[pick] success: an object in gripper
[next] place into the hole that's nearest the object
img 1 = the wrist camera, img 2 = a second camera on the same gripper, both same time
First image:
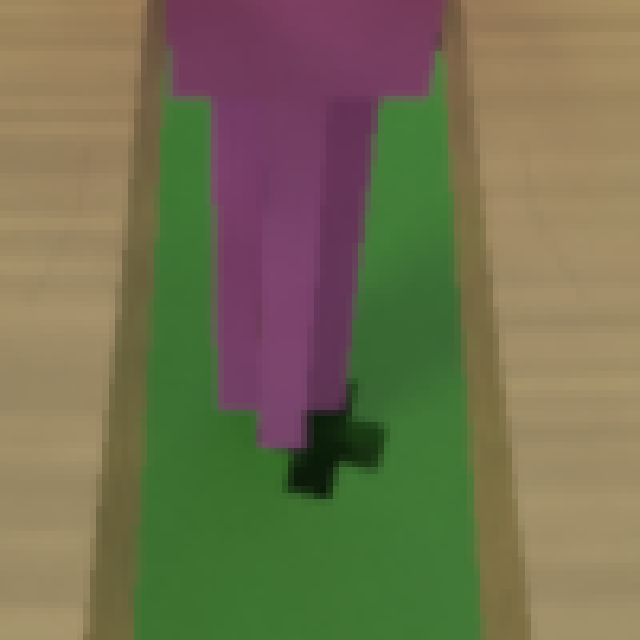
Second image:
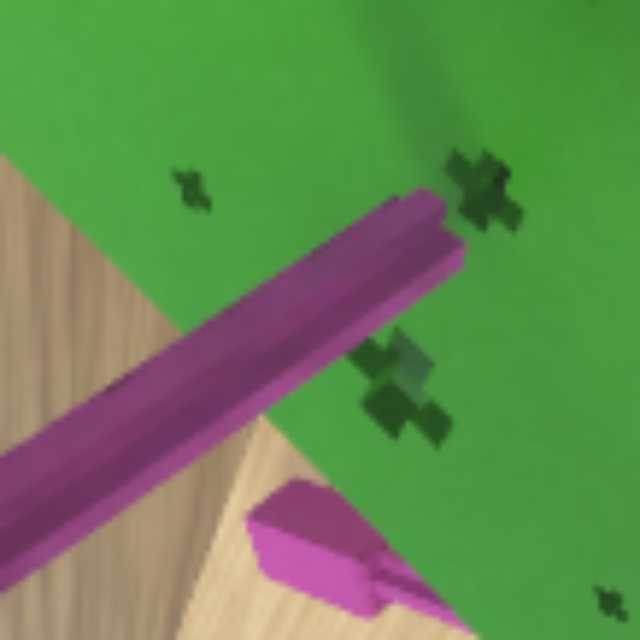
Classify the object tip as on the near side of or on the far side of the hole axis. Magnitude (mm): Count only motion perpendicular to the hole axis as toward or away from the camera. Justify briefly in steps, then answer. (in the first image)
The first image: tip at (280, 388), hole at (320, 436)
The second image: tip at (429, 230), hole at (483, 191)
Let g be the gap along the axis, d the offset away from the first image's camera, and s the offset to the right in the first image
s ≈ -2.4 mm
In the first image it looks 2.8 mm out along the axis: 0.27 g + 0.96 d + 0.03 s = 2.8
In the second image it looks 5.3 mm out along the axis: 0.77 g + 0.35 d - 0.54 s = 5.3
Solving: g = 4.4 mm, d = 1.8 mm
Final answer: 1.8 mm to the far side
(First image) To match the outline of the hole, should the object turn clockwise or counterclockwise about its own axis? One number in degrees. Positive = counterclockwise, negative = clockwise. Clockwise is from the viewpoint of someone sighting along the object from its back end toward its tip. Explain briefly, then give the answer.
Across its tip, its midline runs from (217, 388) to (342, 388)
Matched to the hole, that would run from (219, 375) to (341, 402)
So it's rolled about 13° counterclockwise
Final answer: -13
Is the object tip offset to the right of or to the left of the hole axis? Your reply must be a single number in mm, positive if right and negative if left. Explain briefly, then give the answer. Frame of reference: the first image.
Tip at (280, 388), hole at (320, 436)
Gap along the axis ≈ 4.4 mm
Pushed straight in, it lands at (280, 409)
Its miss has a component of 39.6 px left
Scale that way ≈ 16.29 px/mm
Offset = 39.6 / 16.29 = 2.4 mm
Final answer: -2.4
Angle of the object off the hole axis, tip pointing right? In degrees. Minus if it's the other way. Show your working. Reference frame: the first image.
Tip at (280, 388)
50 mm back along its center line: (296, 42)
If it were straight, that would be at (267, 53)
The difference has a component of 29.1 px right
At about 23.08 px/mm, that's 29.1 / 23.08 = 1.3 mm
Its back end leans asin(1.3 / 50) = 1° that way, so its tip points left
Final answer: -1
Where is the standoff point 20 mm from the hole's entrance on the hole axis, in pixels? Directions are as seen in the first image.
(321, 336)
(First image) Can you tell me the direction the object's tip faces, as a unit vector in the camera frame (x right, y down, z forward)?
[-0.01, 0.51, 0.86]
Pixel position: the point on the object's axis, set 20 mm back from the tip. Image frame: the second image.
(251, 354)
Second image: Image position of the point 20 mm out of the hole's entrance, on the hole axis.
(313, 318)
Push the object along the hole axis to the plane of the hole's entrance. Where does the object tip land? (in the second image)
(464, 204)
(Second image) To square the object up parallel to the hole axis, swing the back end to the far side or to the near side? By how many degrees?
1° to the far side
